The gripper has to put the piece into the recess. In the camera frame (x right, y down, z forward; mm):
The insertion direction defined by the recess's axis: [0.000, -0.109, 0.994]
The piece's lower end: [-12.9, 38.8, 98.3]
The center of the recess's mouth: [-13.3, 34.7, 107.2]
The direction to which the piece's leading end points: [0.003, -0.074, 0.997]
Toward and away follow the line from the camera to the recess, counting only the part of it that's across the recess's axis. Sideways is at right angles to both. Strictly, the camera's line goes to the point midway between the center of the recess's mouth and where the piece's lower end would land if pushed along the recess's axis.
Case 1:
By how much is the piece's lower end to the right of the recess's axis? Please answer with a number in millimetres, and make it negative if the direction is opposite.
1.2
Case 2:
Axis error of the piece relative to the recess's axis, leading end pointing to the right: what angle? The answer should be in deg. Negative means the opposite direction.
0.7
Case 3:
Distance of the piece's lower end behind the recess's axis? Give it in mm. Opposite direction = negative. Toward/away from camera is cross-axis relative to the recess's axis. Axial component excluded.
3.0
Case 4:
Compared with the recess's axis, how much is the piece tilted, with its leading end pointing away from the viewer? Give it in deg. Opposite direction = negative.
1.9
